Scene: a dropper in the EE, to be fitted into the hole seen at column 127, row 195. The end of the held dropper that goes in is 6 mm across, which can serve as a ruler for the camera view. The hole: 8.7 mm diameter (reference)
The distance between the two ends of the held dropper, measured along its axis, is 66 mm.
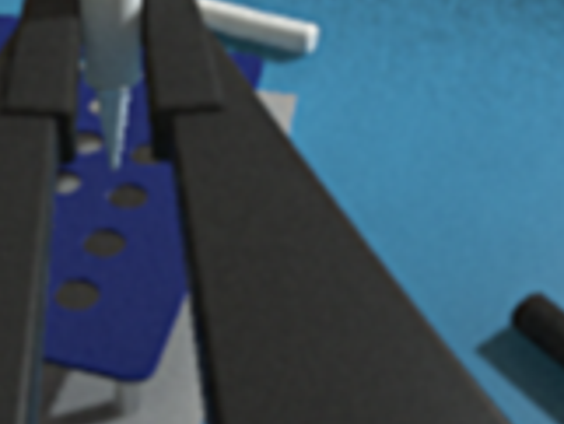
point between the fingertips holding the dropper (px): [110, 7]
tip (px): [113, 167]
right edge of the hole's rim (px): [148, 195]
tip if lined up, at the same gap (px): [128, 96]
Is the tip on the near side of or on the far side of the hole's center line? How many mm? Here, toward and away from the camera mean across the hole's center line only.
21.9 mm to the near side
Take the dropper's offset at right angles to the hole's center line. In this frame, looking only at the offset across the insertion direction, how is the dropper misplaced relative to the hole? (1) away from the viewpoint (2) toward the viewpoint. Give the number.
2
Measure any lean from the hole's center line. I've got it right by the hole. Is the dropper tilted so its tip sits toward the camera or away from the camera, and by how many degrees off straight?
Tip toward the camera, 4°
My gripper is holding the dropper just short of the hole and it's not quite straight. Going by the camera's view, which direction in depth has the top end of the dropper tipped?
Away from the camera
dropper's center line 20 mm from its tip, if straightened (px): [113, 81]
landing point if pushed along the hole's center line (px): [114, 267]
